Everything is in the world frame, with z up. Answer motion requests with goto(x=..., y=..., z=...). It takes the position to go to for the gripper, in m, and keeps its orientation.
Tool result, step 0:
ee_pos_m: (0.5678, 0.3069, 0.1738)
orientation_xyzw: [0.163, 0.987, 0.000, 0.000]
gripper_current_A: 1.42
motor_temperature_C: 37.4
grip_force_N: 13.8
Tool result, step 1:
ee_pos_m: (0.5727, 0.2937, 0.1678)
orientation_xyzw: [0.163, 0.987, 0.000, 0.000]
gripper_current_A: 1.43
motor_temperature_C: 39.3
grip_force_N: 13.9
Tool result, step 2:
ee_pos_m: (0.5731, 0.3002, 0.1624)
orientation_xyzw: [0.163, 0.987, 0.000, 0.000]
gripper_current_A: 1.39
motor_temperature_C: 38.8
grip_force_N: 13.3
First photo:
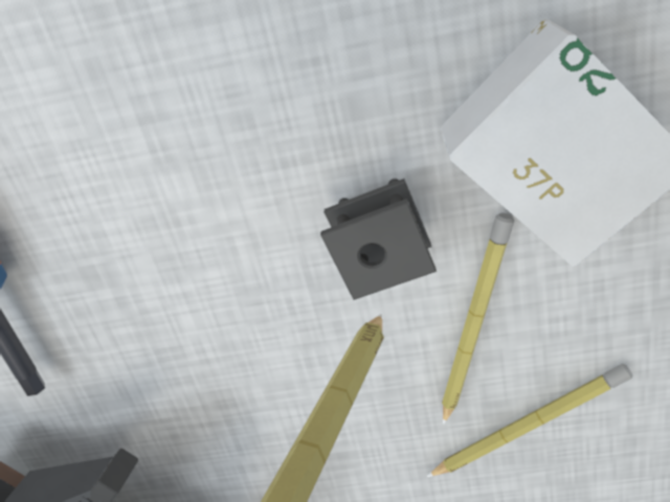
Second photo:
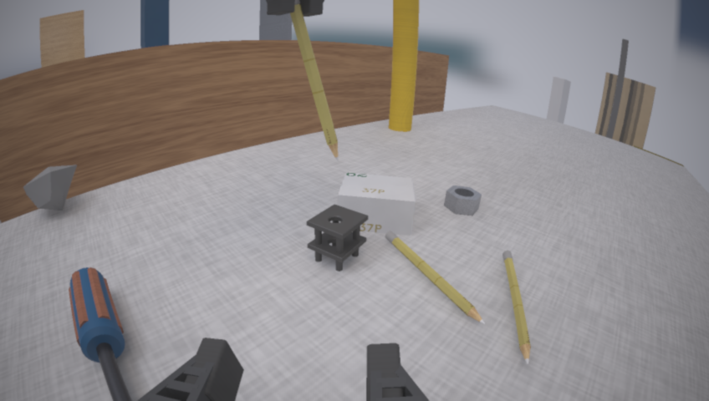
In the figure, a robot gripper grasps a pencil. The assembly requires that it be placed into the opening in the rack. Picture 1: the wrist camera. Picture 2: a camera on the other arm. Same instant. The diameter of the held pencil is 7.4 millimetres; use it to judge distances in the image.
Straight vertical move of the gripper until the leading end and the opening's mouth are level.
goto(x=0.5731, y=0.3002, z=0.1228)
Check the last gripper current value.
1.39 A
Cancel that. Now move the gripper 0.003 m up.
goto(x=0.5731, y=0.3002, z=0.1654)
